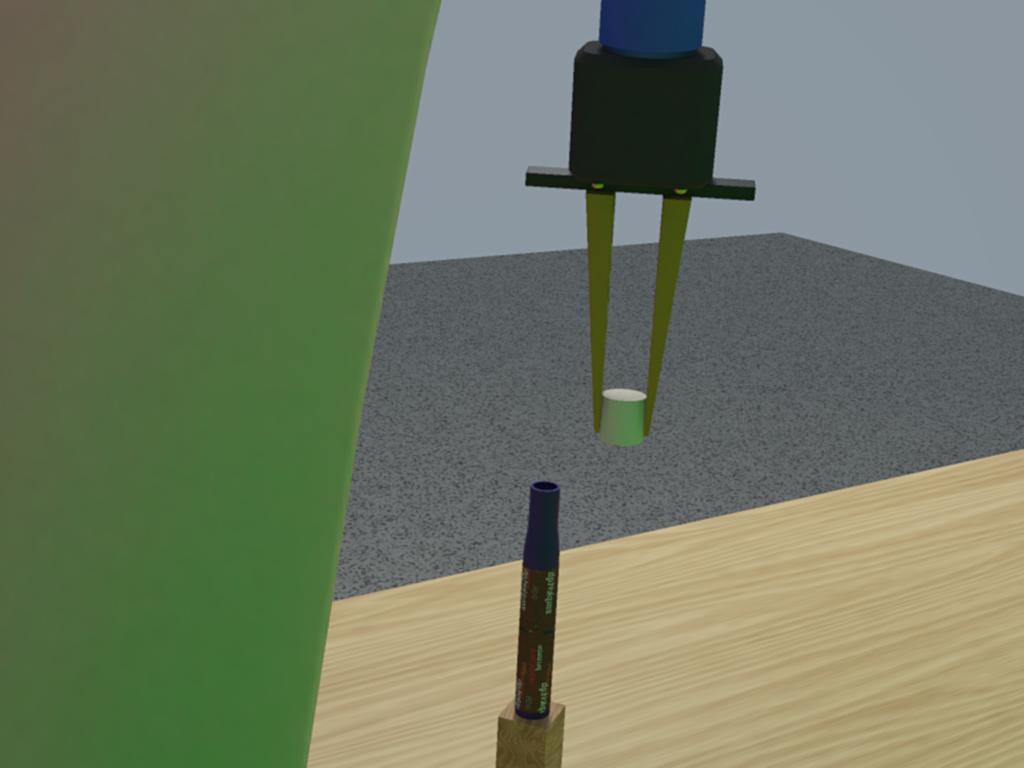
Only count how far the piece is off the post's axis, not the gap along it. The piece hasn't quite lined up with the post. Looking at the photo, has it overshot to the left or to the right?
It has overshot to the right.
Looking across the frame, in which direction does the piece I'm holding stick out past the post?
To the right.
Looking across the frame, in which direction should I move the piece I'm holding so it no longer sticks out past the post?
To the left.
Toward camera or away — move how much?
23.1 mm away from the camera.
